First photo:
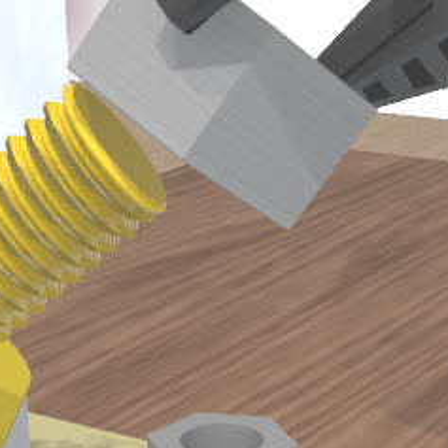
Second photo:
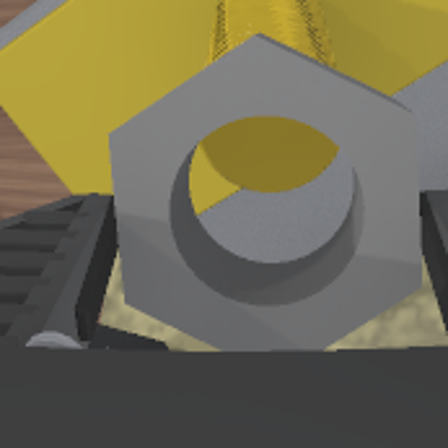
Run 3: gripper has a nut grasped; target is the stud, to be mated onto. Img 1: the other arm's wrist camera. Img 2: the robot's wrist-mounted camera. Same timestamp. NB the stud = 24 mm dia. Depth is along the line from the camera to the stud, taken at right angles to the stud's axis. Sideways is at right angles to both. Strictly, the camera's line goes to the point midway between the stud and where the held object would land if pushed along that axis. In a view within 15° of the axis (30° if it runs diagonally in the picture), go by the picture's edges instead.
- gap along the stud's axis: 7 mm

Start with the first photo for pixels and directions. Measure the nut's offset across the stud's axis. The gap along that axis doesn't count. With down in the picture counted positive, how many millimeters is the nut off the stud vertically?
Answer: 5 mm

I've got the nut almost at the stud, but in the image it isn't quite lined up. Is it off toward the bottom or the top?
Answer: bottom
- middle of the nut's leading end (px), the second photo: [271, 183]
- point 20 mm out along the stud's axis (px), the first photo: [225, 56]
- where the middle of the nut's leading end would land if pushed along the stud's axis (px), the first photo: [139, 174]
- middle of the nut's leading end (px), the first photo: [177, 142]
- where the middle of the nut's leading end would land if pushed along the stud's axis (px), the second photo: [270, 161]
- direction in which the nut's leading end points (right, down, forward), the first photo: [-0.58, 0.75, 0.31]
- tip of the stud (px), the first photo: [120, 144]
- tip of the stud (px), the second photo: [270, 128]
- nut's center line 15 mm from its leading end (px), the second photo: [268, 204]

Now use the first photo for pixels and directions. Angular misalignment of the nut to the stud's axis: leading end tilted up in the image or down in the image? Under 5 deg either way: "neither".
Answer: down
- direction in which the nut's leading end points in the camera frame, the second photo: [0.03, -0.04, 1.00]

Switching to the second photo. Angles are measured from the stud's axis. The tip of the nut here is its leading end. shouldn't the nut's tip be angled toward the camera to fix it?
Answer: yes

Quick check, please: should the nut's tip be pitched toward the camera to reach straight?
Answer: Yes

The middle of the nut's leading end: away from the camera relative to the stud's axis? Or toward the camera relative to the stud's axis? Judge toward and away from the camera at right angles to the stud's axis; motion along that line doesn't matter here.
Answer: away
